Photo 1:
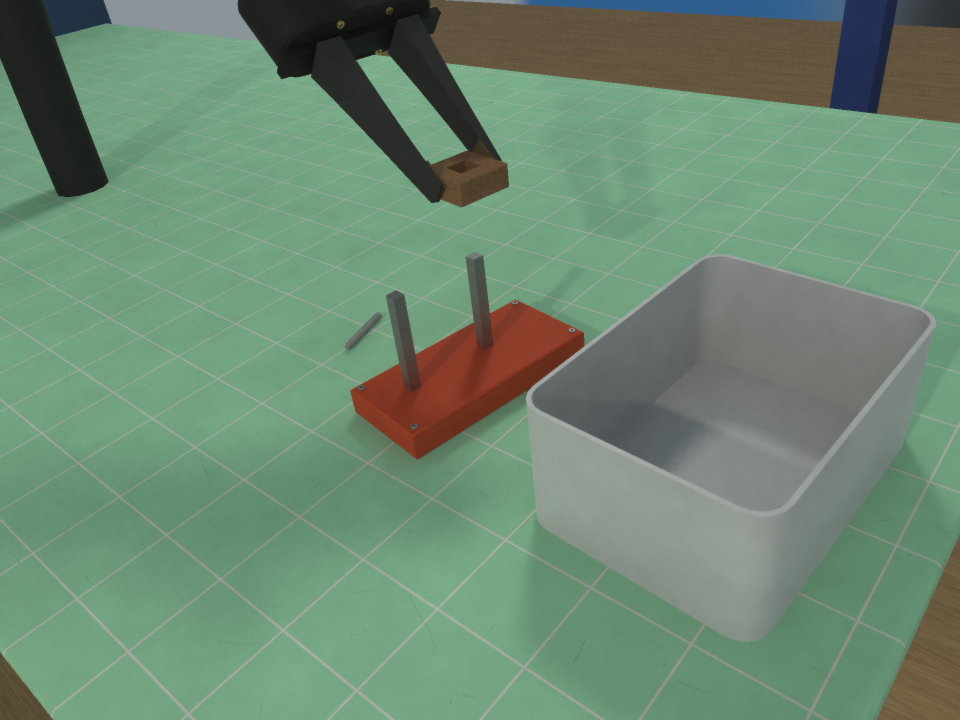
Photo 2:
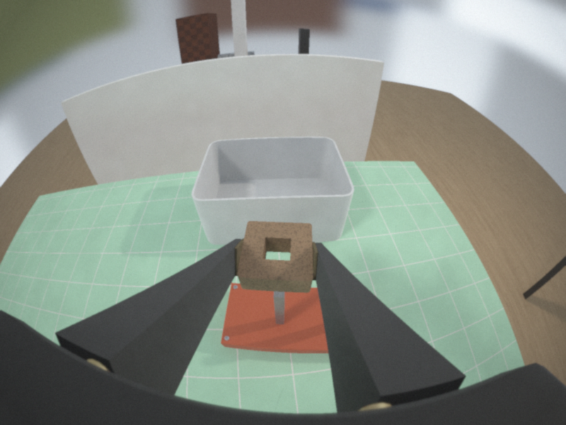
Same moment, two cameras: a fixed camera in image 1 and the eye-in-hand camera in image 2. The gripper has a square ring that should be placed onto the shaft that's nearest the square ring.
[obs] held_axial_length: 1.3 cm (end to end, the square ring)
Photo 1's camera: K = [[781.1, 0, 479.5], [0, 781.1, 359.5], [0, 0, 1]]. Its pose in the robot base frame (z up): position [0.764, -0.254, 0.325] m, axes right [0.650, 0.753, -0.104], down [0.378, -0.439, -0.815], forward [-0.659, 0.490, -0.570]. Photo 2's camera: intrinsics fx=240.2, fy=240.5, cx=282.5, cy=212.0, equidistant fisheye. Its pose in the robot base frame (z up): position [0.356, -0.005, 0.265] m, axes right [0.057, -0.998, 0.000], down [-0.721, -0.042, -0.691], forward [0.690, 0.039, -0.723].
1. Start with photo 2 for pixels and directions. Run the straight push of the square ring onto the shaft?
Yes. It's lined up and straight, so slide it straight on.

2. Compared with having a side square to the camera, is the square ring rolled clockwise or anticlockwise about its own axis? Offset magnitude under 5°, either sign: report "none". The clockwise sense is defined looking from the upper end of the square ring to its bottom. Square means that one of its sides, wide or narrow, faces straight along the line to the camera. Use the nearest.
Clockwise
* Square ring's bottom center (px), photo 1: (465,189)
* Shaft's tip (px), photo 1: (474,255)
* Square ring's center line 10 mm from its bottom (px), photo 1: (463,172)
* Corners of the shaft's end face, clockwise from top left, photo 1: (465,256), (474,251), (483,255), (473,259)
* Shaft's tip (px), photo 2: (279,292)
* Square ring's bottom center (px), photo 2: (277,262)
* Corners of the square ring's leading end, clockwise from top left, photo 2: (250,235), (309,238), (310,293), (240,289)
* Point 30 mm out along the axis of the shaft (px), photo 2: (278,271)
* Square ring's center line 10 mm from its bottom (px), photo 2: (277,252)
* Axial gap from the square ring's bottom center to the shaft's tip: 0.0423 m
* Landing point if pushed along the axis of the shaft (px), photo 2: (278,293)
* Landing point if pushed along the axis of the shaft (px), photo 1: (473,255)
